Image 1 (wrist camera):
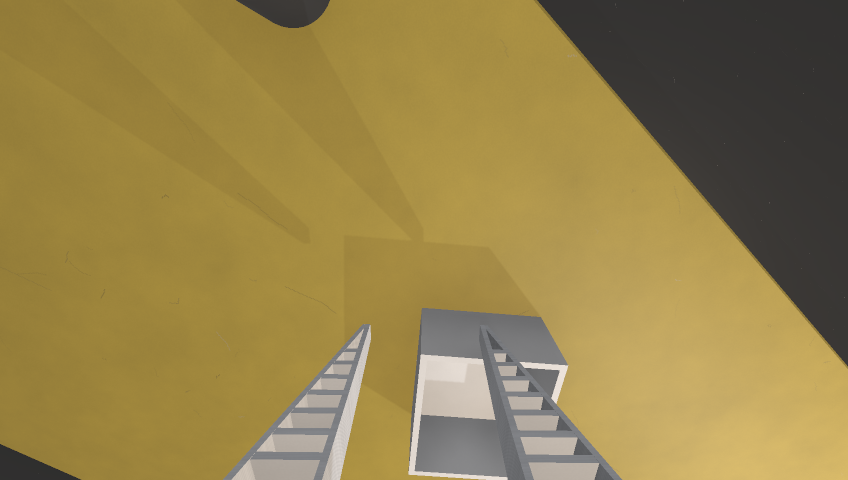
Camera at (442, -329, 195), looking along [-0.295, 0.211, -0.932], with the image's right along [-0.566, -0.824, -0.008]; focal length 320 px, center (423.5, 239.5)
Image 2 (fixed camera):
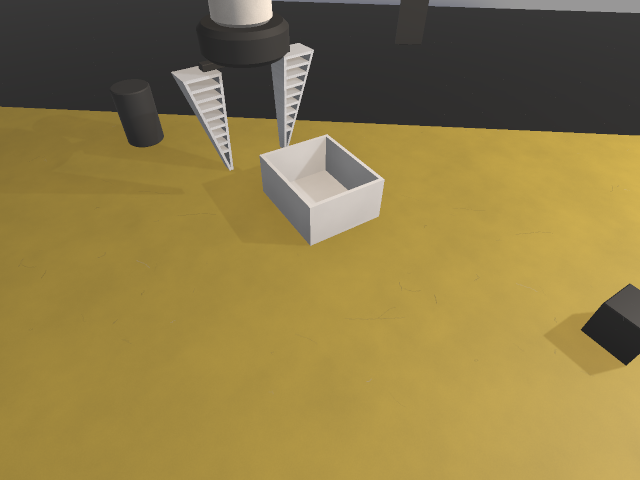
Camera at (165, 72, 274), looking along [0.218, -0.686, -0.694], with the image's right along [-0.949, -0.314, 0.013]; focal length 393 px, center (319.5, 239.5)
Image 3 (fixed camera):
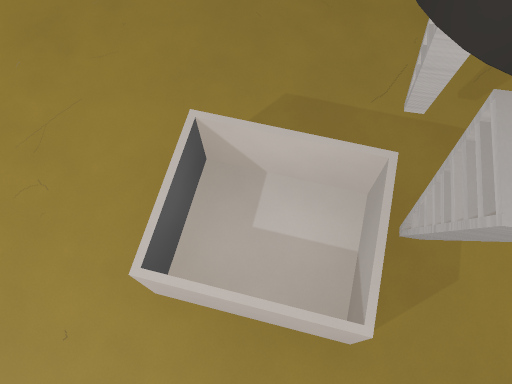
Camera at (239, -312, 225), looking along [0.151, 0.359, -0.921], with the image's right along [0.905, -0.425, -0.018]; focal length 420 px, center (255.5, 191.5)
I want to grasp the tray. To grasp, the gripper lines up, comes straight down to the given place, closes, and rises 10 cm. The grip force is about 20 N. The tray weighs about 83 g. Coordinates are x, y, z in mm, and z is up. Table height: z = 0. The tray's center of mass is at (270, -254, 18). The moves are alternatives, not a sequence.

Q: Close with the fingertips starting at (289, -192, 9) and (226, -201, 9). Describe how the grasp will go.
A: It slips out as the fingers close.

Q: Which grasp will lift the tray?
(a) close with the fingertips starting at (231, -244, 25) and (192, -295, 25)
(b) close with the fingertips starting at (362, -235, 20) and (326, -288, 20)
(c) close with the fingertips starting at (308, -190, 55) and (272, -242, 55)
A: (a)

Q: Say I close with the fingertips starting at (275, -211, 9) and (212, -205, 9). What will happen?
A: A finger hits the tray on the way in.

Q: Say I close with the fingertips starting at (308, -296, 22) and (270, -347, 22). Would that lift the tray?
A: No
